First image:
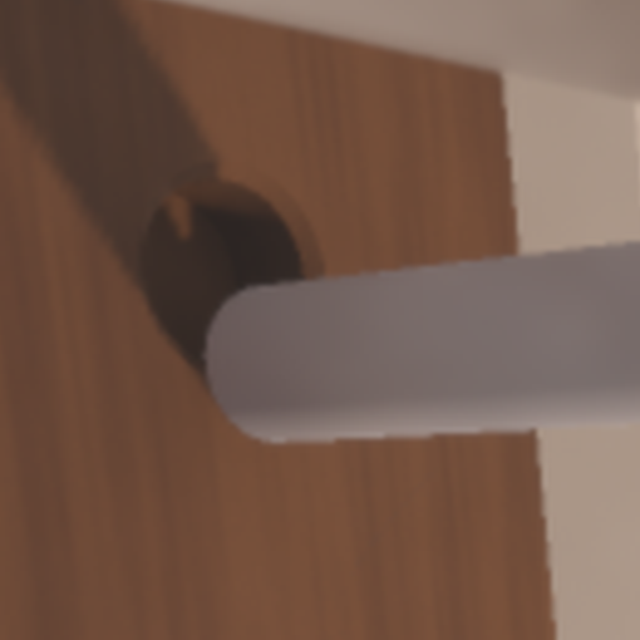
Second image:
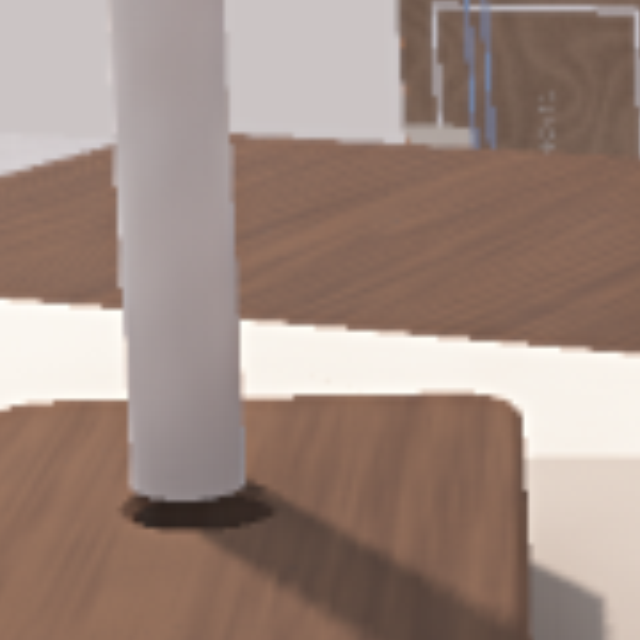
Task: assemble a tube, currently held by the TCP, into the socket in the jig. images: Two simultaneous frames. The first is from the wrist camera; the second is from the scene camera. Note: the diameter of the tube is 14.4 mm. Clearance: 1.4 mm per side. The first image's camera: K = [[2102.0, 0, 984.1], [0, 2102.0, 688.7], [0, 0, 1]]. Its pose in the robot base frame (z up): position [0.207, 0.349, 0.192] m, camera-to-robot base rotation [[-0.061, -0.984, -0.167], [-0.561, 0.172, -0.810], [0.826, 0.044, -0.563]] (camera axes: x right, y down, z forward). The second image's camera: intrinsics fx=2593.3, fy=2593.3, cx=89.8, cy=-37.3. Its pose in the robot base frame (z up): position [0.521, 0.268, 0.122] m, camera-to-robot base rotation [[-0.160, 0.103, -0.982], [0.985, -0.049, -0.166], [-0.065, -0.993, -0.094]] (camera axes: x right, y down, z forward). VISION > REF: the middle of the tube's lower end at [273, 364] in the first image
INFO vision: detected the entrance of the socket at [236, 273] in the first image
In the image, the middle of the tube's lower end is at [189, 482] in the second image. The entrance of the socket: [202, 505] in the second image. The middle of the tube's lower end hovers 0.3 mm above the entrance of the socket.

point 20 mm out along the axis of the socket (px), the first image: [381, 257]
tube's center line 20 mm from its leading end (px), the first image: [415, 352]
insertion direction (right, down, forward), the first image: [-0.83, -0.04, 0.56]
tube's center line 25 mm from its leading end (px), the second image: [179, 286]
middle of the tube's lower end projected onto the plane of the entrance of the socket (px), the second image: [189, 484]
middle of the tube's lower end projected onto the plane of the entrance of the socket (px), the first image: [271, 364]

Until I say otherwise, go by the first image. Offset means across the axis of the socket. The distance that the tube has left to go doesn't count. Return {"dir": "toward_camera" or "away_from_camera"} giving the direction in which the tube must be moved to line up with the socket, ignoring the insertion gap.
{"dir": "toward_camera"}

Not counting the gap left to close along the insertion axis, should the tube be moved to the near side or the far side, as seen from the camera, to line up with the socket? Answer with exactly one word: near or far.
near

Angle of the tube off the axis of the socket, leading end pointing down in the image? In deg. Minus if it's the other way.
0.7

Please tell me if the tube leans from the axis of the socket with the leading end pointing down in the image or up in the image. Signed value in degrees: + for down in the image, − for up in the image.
0.7

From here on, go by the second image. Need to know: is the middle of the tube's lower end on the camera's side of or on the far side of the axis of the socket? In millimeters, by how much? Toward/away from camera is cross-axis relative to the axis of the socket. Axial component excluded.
8.7 mm to the far side

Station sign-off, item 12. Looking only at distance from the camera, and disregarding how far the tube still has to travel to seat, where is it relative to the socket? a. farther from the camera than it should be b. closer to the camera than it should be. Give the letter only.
a
